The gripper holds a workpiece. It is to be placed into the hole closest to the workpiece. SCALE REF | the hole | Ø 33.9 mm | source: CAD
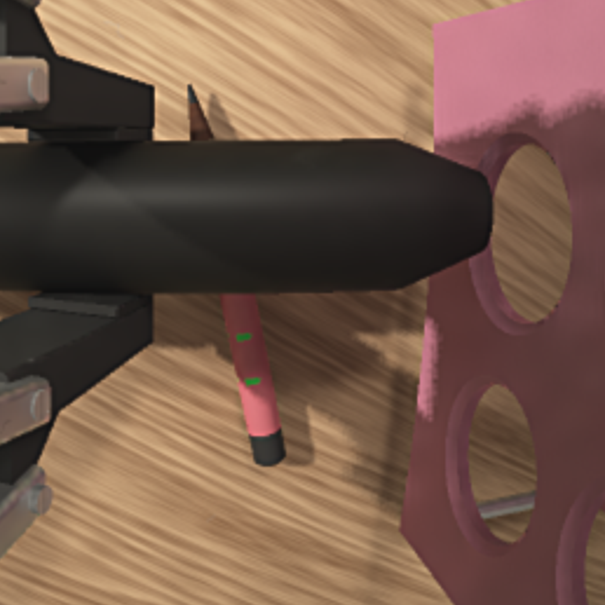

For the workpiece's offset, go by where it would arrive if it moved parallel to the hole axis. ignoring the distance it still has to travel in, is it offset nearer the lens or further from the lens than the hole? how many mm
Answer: further from the lens, 9.4 mm
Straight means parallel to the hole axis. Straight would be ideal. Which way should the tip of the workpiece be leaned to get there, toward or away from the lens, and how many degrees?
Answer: Away from the lens, 8°
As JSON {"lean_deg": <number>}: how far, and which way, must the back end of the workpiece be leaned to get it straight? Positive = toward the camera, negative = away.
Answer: {"lean_deg": 8}
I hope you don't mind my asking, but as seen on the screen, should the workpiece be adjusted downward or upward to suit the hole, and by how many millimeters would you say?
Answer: Downward, 4.5 mm
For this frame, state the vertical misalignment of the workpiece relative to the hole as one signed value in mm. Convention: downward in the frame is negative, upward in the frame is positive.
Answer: +4.5 mm
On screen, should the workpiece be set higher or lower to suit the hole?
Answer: lower
